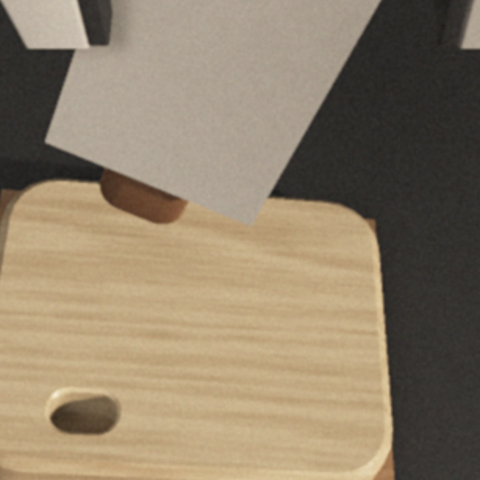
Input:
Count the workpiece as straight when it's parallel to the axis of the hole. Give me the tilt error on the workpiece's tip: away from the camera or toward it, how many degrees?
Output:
Toward the camera, 5°
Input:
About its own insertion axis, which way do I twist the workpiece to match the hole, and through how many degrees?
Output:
Counterclockwise, through 14 degrees.
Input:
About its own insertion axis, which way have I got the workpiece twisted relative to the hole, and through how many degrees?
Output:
Clockwise, through 14 degrees.
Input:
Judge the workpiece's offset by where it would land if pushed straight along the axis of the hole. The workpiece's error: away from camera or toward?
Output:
Toward the camera.
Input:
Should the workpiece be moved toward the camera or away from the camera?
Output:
away from the camera
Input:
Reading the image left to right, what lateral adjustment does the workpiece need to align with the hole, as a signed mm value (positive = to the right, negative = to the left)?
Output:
-5.8 mm
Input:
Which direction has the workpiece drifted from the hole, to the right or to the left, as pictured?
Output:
It has drifted to the right.
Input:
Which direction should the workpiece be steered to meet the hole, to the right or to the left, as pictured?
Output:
It should be steered to the left.
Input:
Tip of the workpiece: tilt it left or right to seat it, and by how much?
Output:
Right by 12°
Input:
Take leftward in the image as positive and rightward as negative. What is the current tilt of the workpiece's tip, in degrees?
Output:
12°
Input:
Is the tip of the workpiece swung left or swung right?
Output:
It's swung left.
